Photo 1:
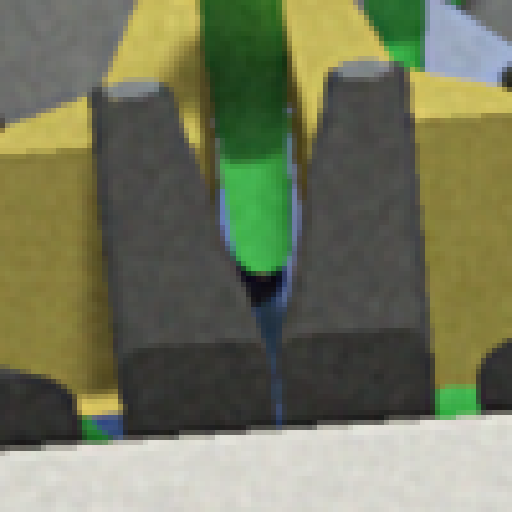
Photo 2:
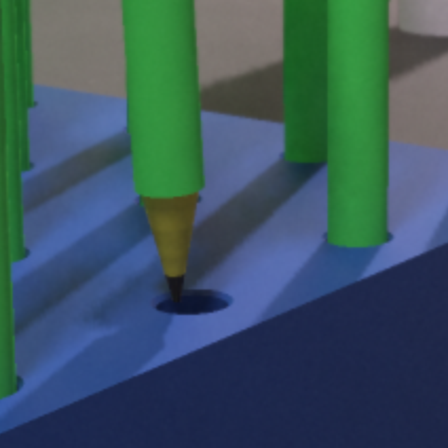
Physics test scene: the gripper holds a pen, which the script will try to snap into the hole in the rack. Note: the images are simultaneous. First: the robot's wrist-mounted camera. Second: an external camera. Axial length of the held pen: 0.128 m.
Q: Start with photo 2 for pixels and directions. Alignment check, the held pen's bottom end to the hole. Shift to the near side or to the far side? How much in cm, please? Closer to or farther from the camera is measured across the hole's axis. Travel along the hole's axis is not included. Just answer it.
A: Far side, 0.01 cm
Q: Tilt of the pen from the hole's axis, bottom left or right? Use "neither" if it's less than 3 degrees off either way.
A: neither
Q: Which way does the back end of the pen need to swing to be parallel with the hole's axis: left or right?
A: Right
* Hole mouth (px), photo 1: (252, 275)
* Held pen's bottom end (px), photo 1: (265, 273)
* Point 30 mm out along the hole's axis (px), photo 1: (235, 212)
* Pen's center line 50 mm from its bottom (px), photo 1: (253, 143)
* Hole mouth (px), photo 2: (192, 301)
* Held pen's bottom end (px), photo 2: (176, 301)
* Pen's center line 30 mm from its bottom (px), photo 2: (161, 58)
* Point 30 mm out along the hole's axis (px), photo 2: (187, 57)
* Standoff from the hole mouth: 0.02 cm
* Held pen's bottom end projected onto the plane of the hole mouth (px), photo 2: (176, 302)
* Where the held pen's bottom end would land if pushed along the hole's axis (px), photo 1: (265, 274)
